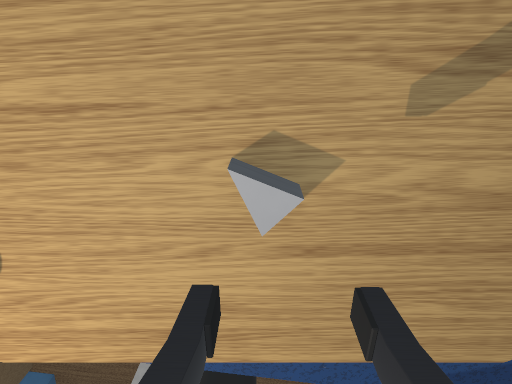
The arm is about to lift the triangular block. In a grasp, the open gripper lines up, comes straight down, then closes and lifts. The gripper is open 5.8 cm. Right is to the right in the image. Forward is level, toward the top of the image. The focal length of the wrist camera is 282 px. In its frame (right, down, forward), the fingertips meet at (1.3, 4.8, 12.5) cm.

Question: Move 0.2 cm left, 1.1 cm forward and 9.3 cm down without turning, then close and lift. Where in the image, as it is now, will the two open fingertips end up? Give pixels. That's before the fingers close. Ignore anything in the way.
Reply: (235, 196) and (315, 196)

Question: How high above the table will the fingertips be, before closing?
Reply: 1.2 cm

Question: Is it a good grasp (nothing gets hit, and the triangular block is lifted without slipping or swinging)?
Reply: Yes.

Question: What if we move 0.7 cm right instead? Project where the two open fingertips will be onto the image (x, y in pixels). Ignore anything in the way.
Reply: (236, 300) and (368, 302)

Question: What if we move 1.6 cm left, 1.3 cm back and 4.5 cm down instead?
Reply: (206, 262) and (301, 263)

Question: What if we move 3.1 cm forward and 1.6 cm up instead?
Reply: (209, 262) and (376, 265)

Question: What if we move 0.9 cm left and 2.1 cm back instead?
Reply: (204, 333) and (327, 336)

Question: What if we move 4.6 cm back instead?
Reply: (224, 371) and (340, 374)

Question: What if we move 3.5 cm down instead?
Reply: (229, 253) and (333, 254)

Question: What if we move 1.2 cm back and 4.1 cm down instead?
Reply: (231, 264) and (329, 266)

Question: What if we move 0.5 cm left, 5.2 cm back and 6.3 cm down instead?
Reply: (229, 292) and (310, 294)
